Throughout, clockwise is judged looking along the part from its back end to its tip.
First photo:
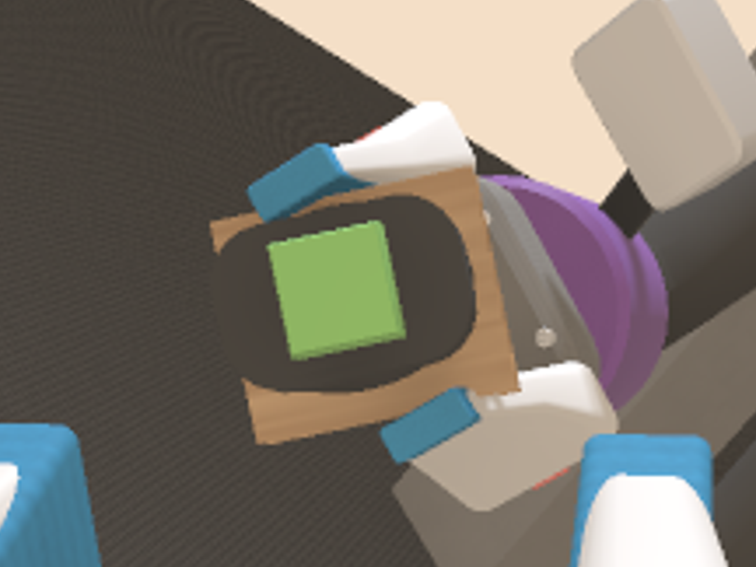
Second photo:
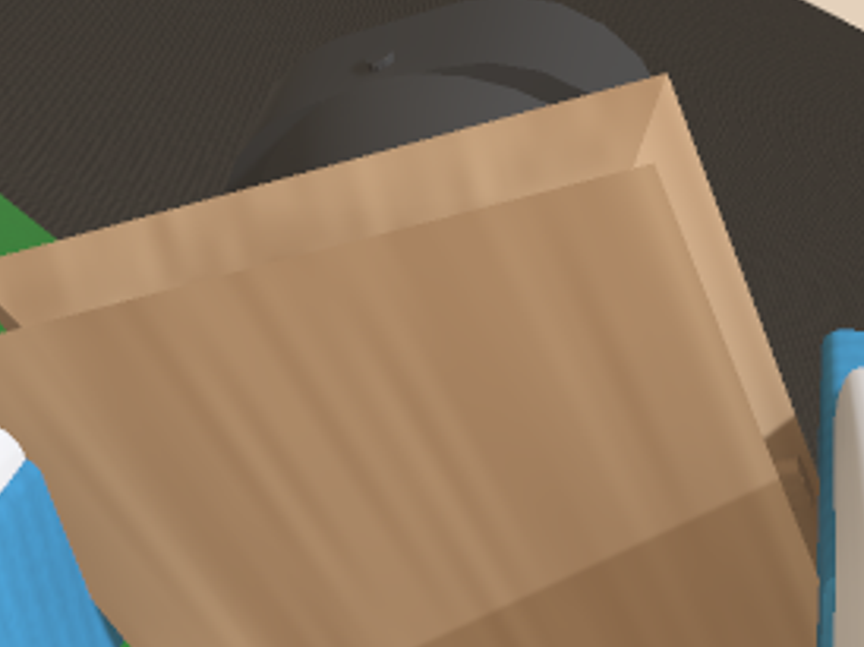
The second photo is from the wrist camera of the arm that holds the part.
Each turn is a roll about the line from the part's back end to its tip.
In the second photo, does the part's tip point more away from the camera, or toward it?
away
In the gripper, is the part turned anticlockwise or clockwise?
anticlockwise
